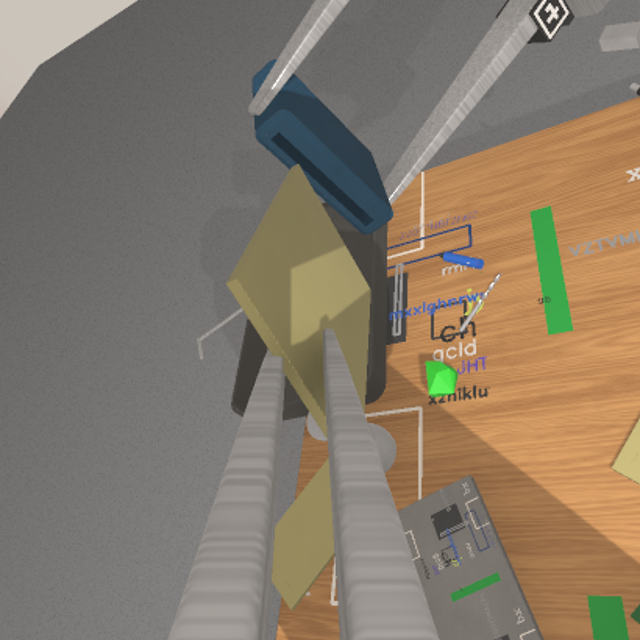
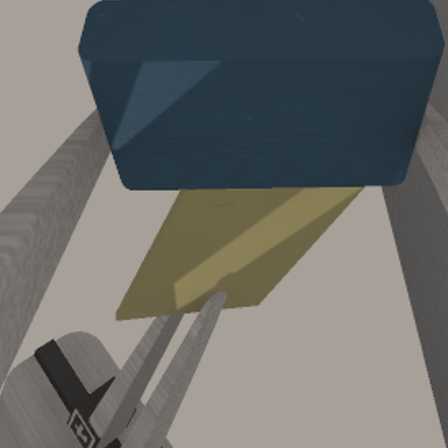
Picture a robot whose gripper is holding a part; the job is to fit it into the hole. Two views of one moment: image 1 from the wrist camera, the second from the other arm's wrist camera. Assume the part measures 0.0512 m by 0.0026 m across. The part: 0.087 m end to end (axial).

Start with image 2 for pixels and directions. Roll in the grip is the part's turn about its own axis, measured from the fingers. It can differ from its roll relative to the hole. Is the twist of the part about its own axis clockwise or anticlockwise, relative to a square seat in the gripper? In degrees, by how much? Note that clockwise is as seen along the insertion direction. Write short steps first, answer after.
Across its leading end, its midline runs from x=185, y=186 to x=364, y=181
Square in the fingers, that would run from x=206, y=235 to x=340, y=141
So it's rolled about 30° anticlockwise
=> 30 degrees anticlockwise
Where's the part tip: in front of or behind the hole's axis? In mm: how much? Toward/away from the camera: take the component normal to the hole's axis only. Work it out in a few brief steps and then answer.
Image 2: leading end at x=280, y=183, hole at x=261, y=156
Image 1: leading end at x=332, y=230, hole at x=325, y=182
Let g be the gap along the axis, d the offset away from image 2's camera, and s the offset to the right in image 2
s ≈ 4.7 mm
In image 2 it looks 6.9 mm out along the axis: 0.52 g - 0.85 d + 0.03 s = 6.9
In image 1 it looks 16.3 mm out along the axis: 0.55 g + 0.43 d + 0.71 s = 16.3
Solving: g = 20.1 mm, d = 4.4 mm
=> 4.4 mm behind
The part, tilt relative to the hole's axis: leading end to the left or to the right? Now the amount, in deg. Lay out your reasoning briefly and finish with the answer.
Leading end at x=280, y=183
50 mm back along its center line: x=222, y=264
If it were straight, that would be at x=278, y=263
The difference has a component of 56.3 px to the left
At about 3.19 px/mm, that's 56.3 / 3.19 = 17.6 mm
Its back end leans asin(17.6 / 50) = 21° that way, so its leading end points to the right
=> 21 degrees right
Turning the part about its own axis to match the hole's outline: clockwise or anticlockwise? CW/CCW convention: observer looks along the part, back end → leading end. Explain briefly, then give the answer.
Across its leading end, its midline runs from x=185, y=186 to x=364, y=181
Matched to the hole, that would run from x=185, y=166 to x=369, y=199
So it's rolled about 12° clockwise
=> anticlockwise
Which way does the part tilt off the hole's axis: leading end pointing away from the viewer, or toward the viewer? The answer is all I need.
away
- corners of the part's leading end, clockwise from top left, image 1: x=291, y=166, x=298, y=163, x=371, y=289, x=364, y=292
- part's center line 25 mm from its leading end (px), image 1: x=325, y=260
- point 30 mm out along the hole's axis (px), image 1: x=337, y=233
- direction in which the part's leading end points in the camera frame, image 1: [0.11, -0.36, 0.92]
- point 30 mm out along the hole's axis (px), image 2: x=262, y=217
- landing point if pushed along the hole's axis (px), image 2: x=281, y=141
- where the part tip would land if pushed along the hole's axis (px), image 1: x=325, y=197
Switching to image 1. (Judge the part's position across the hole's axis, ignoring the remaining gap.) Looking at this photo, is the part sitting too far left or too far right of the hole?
It's sitting too far left.
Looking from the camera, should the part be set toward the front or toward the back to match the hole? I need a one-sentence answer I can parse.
It should be set toward the front.
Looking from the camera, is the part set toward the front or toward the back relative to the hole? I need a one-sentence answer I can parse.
It is set toward the back.
